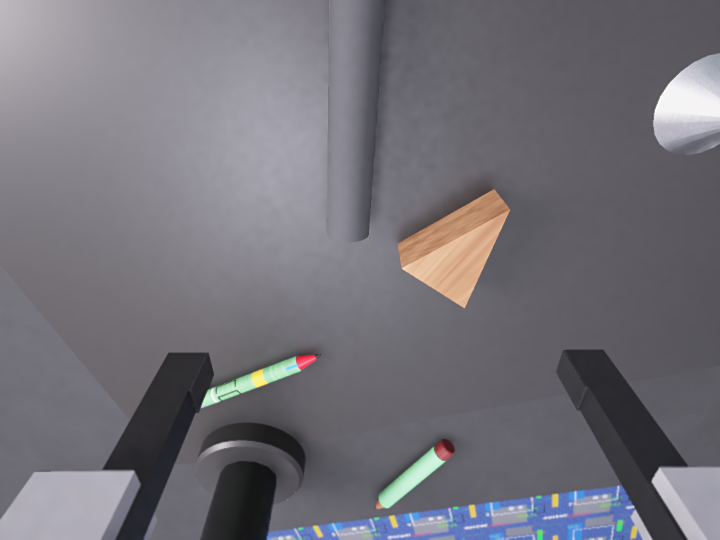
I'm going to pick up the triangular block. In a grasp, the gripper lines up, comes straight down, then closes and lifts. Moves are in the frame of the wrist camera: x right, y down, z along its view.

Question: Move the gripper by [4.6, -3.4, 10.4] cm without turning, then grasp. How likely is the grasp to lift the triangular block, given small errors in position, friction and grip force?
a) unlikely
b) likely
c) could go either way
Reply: b
